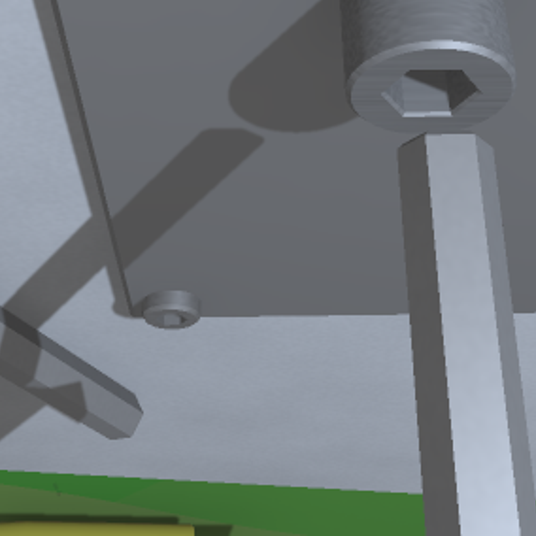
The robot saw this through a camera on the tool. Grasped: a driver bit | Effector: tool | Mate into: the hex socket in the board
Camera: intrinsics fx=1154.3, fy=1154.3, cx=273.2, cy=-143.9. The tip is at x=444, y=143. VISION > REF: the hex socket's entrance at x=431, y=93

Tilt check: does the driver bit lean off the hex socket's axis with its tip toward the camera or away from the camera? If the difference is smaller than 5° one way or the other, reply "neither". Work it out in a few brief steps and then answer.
If it were straight, the driver bit would be seen about 61° from end-on
It's seen about 71° from end-on
Its tail end leans 71 - 61 = 10° away from the camera, so its tip points toward the camera
So: Toward

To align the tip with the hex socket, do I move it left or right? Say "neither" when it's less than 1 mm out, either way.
neither

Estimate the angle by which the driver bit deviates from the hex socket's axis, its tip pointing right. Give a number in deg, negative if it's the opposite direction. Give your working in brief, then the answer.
Tip at x=444, y=143
20 mm back along its center line: x=476, y=470
If it were straight, that would be at x=483, y=458
The difference has a component of 8.1 px left
At about 17.3 px/mm, that's 8.1 / 17.3 = 0.5 mm
Its tail end leans asin(0.5 / 20) = 1° that way, so its tip points right
So: 1
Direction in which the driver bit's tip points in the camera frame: [-0.02, -0.84, 0.55]
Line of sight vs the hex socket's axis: 59°
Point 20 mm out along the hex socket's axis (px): x=464, y=374
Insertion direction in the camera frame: [-0.01, -0.73, 0.68]
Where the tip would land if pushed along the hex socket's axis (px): x=435, y=74
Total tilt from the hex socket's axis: 10°
